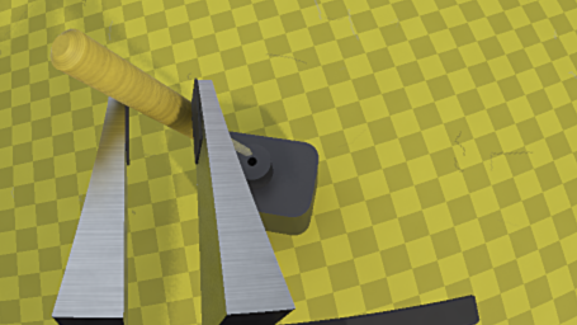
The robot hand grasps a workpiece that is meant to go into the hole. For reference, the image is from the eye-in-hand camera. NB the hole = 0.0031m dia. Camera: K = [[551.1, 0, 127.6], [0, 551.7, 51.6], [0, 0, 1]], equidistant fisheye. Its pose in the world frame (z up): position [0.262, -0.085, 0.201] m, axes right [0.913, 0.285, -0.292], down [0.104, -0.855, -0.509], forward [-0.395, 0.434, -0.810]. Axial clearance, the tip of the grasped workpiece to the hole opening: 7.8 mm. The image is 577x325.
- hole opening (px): (252, 161)
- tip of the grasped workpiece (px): (251, 154)
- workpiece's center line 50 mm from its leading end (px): (171, 109)
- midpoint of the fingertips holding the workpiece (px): (160, 93)
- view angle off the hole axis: 20°
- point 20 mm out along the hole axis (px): (245, 137)
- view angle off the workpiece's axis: 24°
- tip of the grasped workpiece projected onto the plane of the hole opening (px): (253, 163)
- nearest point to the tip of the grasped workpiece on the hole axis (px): (249, 152)
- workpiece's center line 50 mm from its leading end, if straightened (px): (228, 74)

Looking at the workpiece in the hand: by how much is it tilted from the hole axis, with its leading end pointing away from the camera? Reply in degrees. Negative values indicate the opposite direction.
4

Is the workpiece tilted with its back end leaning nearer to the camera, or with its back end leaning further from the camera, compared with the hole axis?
nearer

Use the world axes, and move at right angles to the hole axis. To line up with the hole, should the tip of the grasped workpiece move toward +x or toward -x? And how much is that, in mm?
-x, 0.5 mm

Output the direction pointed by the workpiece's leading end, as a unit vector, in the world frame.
[0.23, 0.18, -0.96]

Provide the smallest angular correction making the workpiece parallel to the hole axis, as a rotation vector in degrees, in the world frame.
[-11, 13, 0]

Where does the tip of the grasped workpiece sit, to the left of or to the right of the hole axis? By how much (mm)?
right, 0.3 mm
